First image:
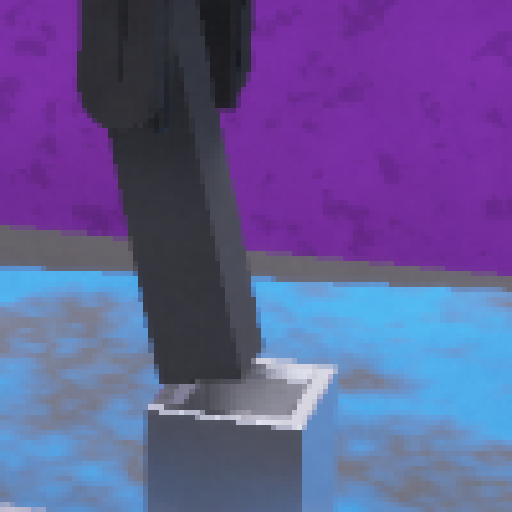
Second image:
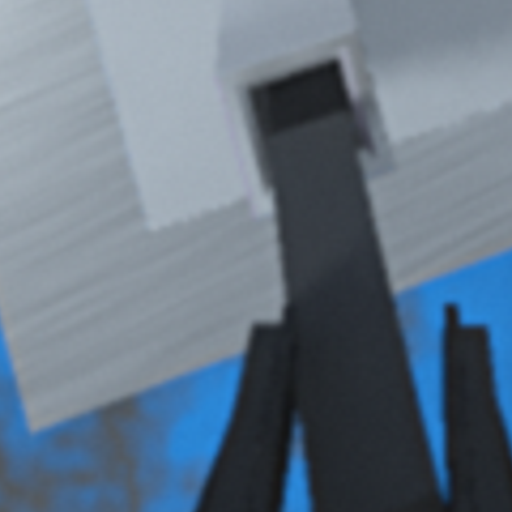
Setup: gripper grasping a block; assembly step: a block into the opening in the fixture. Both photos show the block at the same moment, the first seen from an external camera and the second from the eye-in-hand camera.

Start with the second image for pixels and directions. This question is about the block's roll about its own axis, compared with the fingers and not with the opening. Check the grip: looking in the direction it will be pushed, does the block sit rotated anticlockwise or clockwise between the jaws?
It sits rotated anticlockwise between the jaws.

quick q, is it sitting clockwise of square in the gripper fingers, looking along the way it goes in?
no

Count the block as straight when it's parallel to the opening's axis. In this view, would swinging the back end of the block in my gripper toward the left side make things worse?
No

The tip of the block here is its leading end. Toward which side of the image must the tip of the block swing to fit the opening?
Right

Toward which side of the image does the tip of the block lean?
Left

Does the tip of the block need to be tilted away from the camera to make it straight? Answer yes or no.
yes

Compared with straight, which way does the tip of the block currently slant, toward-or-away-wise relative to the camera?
Toward the camera

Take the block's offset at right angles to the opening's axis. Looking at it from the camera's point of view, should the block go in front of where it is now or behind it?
front
